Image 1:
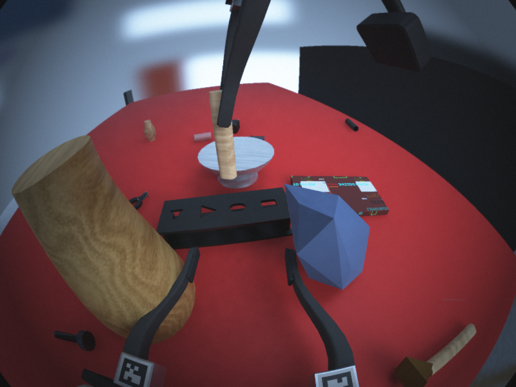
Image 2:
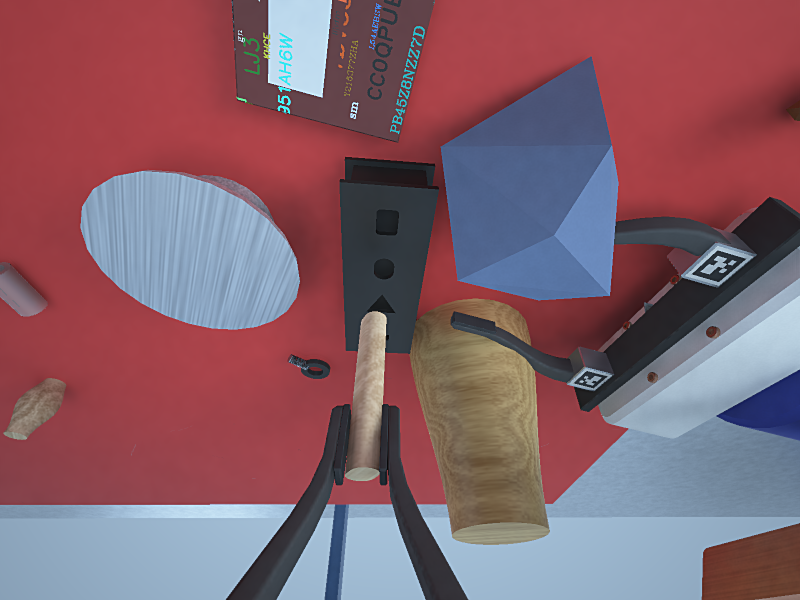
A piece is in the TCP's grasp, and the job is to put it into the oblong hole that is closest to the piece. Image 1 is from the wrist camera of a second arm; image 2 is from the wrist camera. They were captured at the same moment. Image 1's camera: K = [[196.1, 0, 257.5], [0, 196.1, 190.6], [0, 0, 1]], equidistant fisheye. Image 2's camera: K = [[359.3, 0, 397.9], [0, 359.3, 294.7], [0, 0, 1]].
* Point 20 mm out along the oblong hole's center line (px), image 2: x=382, y=302
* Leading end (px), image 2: x=373, y=321
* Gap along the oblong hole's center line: 27 mm
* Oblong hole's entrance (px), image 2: x=383, y=269
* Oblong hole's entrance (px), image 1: x=237, y=207
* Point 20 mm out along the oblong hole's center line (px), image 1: x=235, y=185
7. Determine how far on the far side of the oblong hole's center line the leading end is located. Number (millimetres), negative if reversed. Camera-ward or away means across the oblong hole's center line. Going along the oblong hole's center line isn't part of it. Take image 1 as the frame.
3
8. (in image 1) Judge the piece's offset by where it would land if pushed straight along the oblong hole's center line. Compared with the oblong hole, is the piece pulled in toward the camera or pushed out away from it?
Pushed out
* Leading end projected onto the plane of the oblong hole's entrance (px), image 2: x=376, y=275
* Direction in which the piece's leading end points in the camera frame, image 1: [0.03, 0.79, 0.61]
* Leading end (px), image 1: x=228, y=175
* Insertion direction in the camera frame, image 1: [0.02, 0.79, 0.61]
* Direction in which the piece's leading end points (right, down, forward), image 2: [0.01, -0.71, 0.70]
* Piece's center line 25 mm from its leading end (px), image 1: x=224, y=141
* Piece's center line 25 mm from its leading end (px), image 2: x=369, y=376
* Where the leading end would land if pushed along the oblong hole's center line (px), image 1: x=232, y=205
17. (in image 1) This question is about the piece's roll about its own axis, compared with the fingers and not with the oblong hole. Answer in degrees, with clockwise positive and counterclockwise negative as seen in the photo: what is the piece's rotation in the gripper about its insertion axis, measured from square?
+29°
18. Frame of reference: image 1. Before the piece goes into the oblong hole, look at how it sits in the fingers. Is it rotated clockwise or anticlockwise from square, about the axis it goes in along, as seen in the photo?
It's rotated clockwise from square.
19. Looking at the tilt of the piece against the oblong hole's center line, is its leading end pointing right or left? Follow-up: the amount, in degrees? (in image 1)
1 degree right
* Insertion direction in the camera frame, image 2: [0.00, -0.71, 0.71]
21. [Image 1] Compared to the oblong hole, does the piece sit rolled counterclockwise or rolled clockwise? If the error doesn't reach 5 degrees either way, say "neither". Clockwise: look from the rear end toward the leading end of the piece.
Clockwise
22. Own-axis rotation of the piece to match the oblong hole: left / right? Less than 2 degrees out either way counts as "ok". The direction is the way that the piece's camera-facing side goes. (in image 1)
Right
